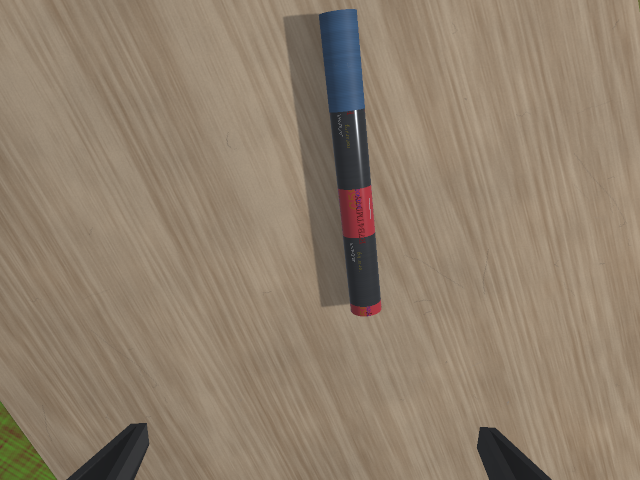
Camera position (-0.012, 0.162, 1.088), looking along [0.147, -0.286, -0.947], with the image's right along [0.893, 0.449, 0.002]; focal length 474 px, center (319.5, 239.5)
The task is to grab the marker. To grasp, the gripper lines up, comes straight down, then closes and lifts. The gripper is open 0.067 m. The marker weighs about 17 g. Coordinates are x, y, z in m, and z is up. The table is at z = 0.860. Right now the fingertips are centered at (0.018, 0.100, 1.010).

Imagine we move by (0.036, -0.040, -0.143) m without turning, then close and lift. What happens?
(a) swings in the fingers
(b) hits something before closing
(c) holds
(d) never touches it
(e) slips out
d

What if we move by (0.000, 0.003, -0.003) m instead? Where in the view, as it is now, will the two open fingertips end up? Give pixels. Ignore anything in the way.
(159, 411) and (481, 414)

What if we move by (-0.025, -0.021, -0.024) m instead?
(59, 390) and (321, 393)

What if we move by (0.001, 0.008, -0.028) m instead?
(201, 335) and (465, 338)

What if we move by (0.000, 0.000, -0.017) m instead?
(172, 382) and (455, 385)
